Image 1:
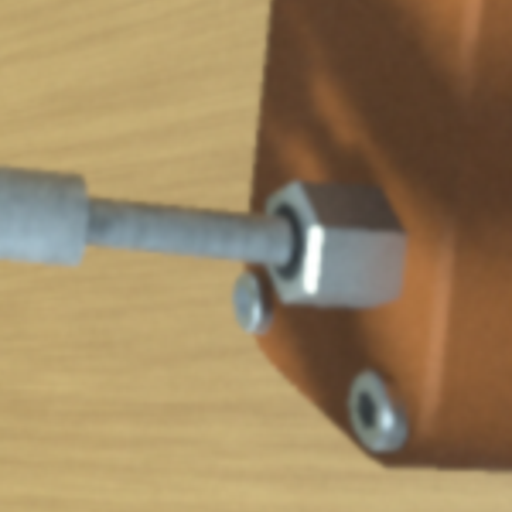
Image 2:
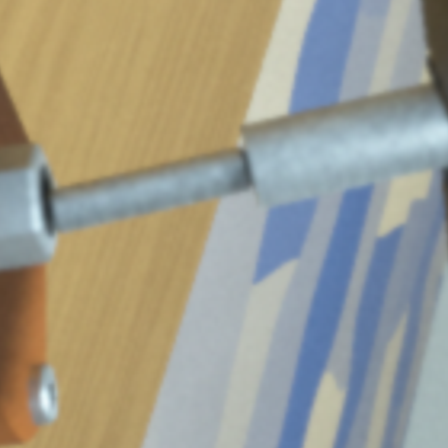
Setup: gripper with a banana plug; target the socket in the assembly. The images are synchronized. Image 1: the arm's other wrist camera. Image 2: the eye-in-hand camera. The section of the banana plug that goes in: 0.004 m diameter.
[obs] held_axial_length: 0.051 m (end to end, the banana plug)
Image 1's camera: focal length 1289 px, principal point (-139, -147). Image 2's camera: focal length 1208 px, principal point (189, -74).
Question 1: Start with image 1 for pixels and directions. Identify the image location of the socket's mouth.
(286, 241)
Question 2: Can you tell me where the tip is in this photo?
(289, 241)
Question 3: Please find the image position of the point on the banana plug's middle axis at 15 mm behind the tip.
(113, 223)
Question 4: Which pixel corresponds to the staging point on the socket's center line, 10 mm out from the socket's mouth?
(174, 235)
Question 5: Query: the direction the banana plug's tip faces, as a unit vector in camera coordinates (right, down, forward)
[0.99, 0.11, 0.03]
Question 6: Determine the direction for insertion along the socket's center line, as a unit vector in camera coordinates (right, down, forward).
[0.99, 0.10, 0.13]
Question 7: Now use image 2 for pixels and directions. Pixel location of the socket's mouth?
(47, 200)
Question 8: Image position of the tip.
(51, 212)
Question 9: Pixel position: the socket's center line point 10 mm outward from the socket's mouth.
(158, 184)
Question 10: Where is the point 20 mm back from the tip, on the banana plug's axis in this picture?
(271, 161)
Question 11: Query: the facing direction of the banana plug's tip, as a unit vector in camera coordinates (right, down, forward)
[-0.98, 0.22, -0.03]
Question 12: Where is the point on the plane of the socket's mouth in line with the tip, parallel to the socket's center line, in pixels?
(47, 213)
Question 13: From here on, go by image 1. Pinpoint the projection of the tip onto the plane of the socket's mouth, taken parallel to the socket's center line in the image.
(292, 241)
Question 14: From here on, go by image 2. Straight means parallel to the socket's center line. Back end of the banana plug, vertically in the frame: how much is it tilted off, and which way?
4°, up
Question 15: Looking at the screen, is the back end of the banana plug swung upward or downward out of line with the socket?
upward
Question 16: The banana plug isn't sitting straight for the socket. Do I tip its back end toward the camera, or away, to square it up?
Toward
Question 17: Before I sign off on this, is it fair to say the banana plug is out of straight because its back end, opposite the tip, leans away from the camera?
Yes
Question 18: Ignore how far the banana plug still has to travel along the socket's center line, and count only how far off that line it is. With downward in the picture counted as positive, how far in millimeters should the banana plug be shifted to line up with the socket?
-1.1 mm
